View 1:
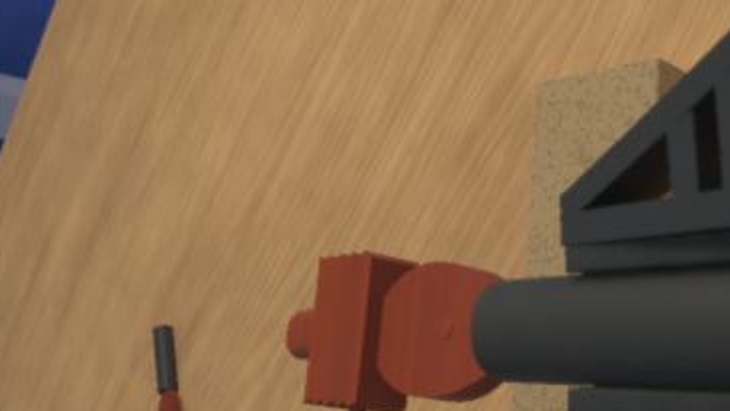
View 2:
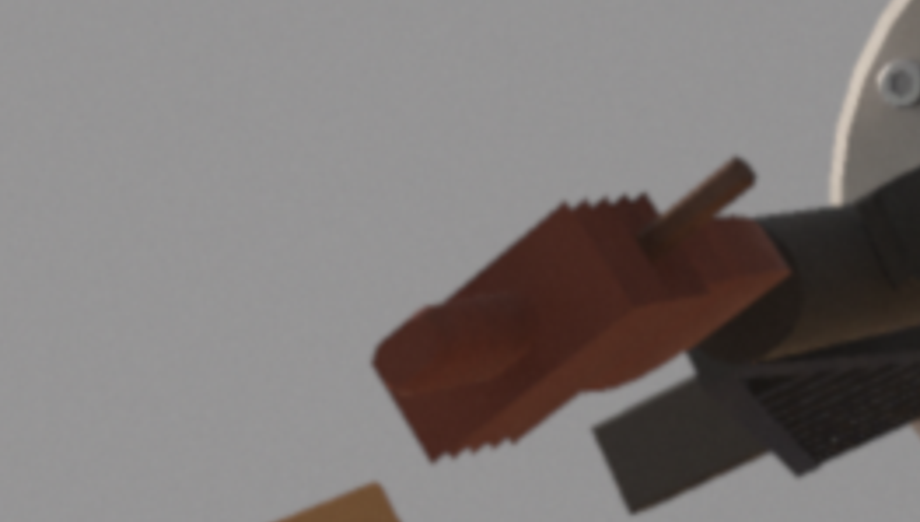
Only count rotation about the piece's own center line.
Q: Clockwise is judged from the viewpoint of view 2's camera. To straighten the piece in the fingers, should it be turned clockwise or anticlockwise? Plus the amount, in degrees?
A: Clockwise, 9°

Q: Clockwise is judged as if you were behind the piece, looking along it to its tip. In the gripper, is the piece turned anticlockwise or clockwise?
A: Clockwise

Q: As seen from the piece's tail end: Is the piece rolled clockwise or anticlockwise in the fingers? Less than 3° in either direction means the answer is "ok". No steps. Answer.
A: Clockwise

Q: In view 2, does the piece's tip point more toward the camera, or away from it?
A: Toward

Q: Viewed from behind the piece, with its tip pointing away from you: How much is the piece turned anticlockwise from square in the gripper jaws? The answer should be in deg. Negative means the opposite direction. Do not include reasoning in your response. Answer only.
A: -9
